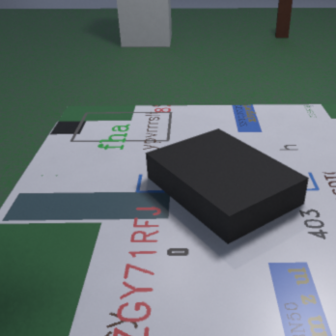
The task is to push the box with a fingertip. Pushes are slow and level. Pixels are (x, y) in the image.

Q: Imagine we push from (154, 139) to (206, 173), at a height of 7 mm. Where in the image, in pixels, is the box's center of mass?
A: (222, 177)

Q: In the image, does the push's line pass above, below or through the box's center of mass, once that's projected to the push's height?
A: Through it

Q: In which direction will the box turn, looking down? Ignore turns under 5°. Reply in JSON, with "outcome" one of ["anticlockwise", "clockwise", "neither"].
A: {"outcome": "neither"}
